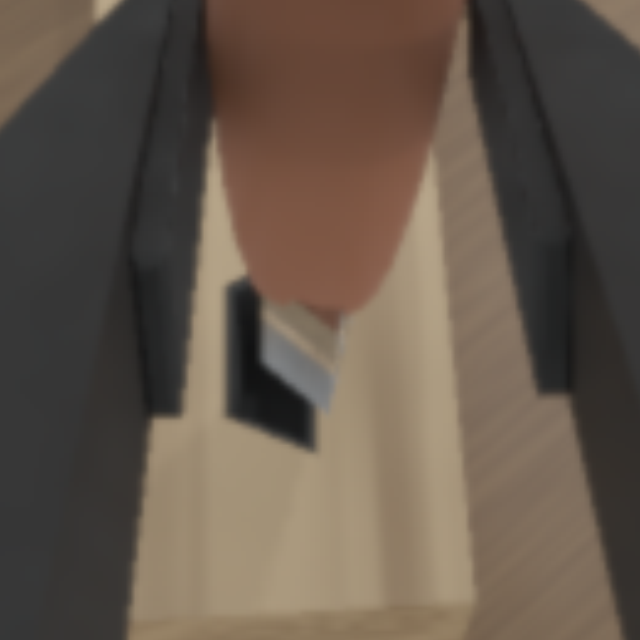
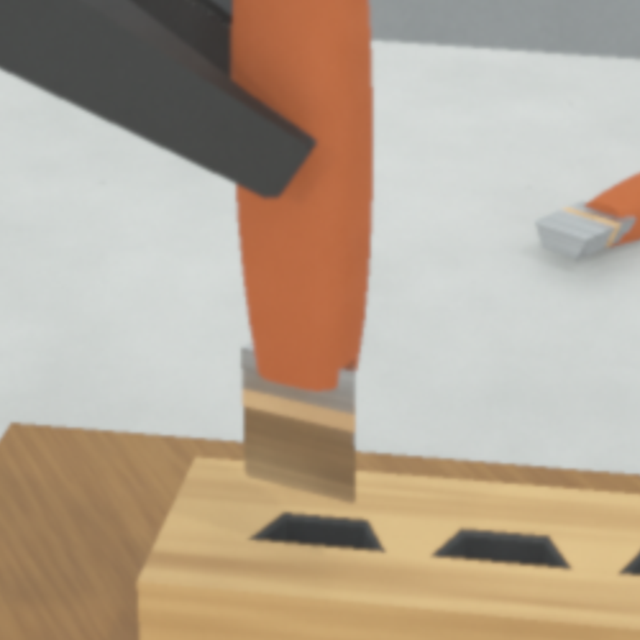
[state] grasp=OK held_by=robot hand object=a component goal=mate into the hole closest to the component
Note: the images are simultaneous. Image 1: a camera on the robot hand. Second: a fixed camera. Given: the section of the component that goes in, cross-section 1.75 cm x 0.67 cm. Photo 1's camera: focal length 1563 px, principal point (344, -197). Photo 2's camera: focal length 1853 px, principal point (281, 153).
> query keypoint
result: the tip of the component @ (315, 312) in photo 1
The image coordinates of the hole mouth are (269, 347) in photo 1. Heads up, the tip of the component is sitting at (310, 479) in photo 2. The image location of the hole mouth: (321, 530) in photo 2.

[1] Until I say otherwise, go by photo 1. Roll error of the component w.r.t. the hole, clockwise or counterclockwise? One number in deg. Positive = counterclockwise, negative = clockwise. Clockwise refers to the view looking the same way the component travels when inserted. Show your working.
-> Across its bottom, its midline runs from (281, 303) to (350, 320)
Matched to the hole, that would run from (280, 313) to (350, 310)
So it's rolled about 17° clockwise
Answer: -17
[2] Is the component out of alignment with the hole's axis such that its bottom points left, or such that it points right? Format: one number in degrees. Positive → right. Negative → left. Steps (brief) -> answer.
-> Bottom at (315, 312)
50 mm back along its center line: (337, 41)
If it were straight, that would be at (307, 38)
The difference has a component of 30.1 px right
At about 15.16 px/mm, that's 30.1 / 15.16 = 2.0 mm
Its rear end leans asin(2.0 / 50) = 2° that way, so its bottom points left
Answer: -2
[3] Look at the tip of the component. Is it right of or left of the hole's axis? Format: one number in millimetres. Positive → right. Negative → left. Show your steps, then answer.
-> Bottom at (315, 312), hole at (269, 347)
Gap along the axis ≈ 11.1 mm
Pushed straight in, it lands at (317, 353)
Its miss has a component of 47.5 px right
Scale that way ≈ 10.35 px/mm
Offset = 47.5 / 10.35 = 4.6 mm
Answer: +4.6
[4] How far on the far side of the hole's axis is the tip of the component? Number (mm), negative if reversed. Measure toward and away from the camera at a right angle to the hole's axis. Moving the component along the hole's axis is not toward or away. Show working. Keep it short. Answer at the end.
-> Photo 1: bottom at (315, 312), hole at (269, 347)
Photo 2: bottom at (310, 479), hole at (321, 530)
Let g be the gap along the axis, d the offset away from photo 1's camera, and s the offset to the right in photo 1
s ≈ 4.6 mm
In photo 1 it looks 2.5 mm out along the axis: 0.33 g + 0.94 d - 0.04 s = 2.5
In photo 2 it looks 7.2 mm out along the axis: 0.86 g - 0.07 d - 0.51 s = 7.2
Solving: g = 11.0 mm, d = -1.0 mm
Answer: -1.0
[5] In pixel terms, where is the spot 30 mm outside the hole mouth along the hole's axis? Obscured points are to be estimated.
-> (256, 221)
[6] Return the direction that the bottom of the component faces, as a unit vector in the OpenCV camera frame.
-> [-0.04, 0.61, 0.79]
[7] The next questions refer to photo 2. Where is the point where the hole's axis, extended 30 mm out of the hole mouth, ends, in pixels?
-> (320, 346)
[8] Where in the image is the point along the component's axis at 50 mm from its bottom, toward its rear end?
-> (303, 155)
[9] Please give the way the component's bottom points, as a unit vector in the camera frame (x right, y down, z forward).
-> [0.02, 0.93, 0.37]
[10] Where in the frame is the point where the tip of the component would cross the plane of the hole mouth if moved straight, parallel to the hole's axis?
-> (310, 546)
